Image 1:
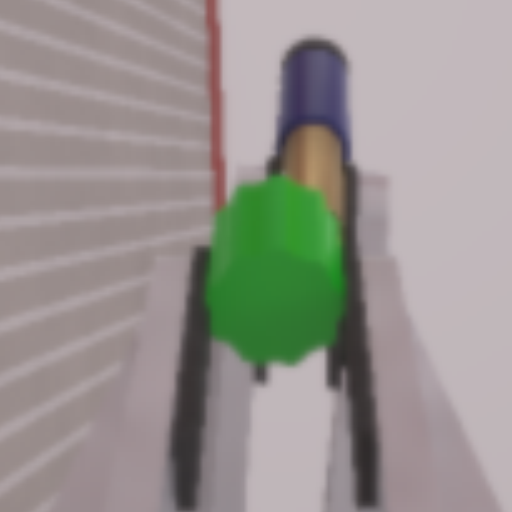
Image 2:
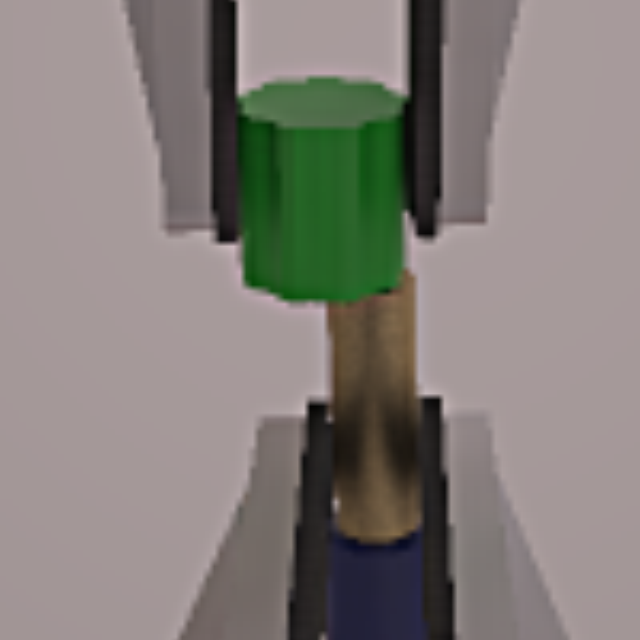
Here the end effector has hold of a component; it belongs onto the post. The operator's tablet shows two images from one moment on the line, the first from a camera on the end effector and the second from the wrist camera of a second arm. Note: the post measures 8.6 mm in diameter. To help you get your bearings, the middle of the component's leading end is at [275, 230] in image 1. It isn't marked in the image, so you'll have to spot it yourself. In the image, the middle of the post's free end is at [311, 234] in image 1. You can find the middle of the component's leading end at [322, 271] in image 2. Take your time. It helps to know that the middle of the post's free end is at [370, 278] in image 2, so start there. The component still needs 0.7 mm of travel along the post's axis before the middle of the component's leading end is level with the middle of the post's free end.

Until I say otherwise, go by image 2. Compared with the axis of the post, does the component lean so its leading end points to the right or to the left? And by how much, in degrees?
Left, 2 degrees
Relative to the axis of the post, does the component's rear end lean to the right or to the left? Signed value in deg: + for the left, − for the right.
-2
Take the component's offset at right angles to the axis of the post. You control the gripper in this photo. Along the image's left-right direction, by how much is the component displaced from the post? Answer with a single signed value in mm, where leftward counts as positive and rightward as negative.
+4.6 mm
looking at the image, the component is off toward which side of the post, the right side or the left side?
the left side
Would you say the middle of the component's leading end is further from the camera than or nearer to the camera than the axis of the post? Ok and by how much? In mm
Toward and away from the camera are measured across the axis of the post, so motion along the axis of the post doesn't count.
Further, 0.8 mm
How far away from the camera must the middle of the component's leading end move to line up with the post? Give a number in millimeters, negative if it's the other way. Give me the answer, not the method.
-0.8
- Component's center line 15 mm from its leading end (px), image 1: [275, 298]
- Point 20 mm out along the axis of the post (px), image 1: [309, 319]
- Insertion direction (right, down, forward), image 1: [0.06, -0.28, 0.96]
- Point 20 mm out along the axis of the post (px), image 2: [363, 76]
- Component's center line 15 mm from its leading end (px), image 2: [322, 123]
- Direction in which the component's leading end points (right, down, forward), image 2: [-0.01, 0.96, 0.28]
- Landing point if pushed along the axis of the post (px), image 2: [322, 277]
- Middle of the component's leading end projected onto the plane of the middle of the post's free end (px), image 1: [276, 227]
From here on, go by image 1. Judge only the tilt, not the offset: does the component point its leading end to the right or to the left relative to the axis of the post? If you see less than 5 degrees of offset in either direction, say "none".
none
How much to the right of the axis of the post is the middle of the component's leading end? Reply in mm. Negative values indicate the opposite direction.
-4.6
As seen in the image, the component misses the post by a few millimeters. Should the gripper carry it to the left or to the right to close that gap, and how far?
To the right, 4.6 mm
